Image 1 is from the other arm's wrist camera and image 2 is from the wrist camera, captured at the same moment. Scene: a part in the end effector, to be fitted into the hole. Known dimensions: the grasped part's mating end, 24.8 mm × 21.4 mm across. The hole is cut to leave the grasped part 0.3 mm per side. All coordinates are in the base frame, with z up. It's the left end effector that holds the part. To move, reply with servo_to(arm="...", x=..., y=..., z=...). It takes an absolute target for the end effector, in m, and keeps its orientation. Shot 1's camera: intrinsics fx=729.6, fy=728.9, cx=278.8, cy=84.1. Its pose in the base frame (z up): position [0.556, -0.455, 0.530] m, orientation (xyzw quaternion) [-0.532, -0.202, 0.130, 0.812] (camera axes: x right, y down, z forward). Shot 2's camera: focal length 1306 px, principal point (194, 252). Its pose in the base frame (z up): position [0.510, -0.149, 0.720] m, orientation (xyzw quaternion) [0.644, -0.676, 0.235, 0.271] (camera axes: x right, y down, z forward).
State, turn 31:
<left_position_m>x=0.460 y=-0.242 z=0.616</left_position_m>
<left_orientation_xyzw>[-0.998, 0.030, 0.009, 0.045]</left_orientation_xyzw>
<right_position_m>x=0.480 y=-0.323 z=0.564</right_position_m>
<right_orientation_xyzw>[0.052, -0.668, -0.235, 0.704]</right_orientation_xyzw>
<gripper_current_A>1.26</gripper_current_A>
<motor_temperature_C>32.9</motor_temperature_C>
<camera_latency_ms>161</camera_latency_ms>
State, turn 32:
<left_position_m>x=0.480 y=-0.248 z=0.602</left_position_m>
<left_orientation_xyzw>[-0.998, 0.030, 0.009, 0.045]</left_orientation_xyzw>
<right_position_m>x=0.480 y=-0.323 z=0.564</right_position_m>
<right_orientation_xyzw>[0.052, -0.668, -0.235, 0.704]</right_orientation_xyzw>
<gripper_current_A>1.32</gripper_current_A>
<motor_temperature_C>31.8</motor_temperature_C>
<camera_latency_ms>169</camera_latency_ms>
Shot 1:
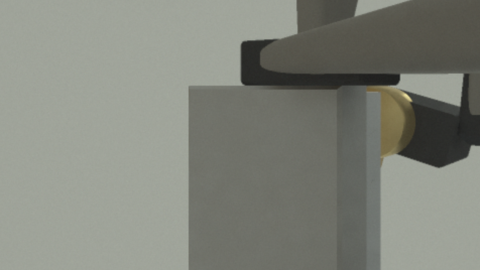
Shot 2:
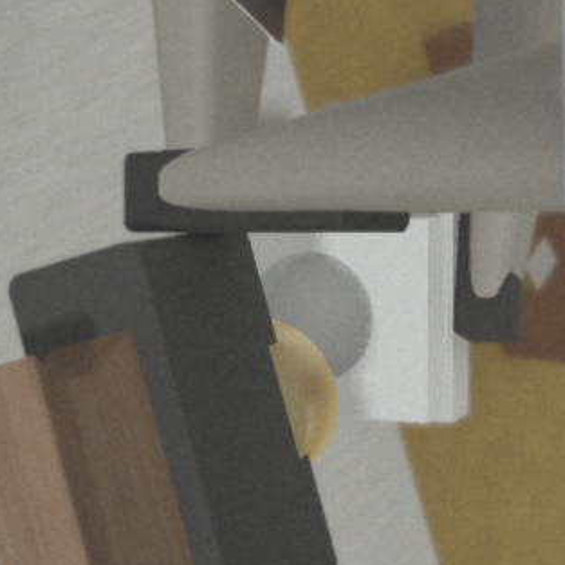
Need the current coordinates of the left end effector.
x=0.480 y=-0.248 z=0.602

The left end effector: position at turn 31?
x=0.460 y=-0.242 z=0.616
